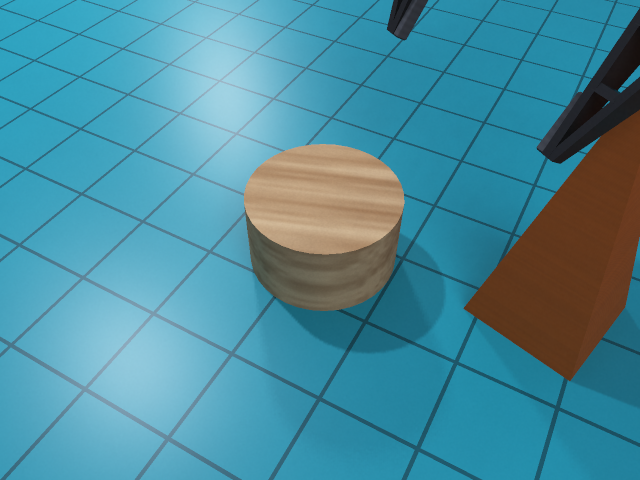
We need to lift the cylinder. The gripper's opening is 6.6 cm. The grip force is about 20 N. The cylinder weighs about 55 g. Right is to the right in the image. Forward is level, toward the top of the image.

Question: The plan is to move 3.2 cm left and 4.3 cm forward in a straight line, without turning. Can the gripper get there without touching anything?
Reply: Yes.
